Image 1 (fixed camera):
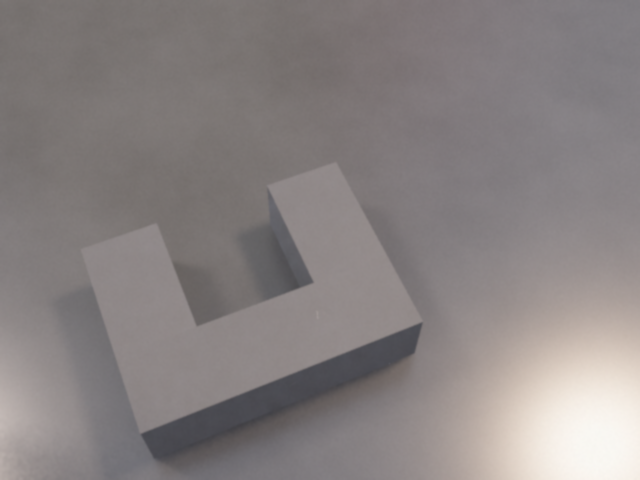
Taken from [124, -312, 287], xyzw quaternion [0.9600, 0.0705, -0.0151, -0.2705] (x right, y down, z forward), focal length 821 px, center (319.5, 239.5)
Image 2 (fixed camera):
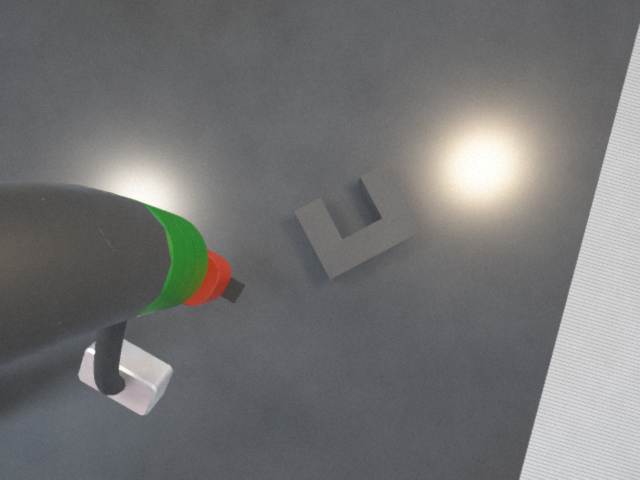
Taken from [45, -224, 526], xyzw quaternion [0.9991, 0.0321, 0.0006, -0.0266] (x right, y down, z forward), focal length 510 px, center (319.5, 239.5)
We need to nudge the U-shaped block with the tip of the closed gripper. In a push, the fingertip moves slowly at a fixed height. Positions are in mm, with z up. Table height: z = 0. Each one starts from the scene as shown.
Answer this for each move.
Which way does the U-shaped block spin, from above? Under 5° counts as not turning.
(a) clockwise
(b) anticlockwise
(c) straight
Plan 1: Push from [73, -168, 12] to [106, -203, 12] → c
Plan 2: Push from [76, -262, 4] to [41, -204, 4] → a
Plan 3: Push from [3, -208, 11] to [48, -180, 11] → a
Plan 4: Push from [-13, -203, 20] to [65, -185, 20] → c
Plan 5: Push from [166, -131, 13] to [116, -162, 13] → c
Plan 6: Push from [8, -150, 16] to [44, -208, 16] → b
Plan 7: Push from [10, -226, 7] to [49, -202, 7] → c
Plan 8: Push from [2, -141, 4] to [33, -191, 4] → b
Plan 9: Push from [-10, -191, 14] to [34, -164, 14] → a
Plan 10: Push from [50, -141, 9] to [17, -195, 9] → b
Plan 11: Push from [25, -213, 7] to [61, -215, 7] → b
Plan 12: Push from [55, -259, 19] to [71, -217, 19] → a
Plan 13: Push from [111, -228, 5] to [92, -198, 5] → c
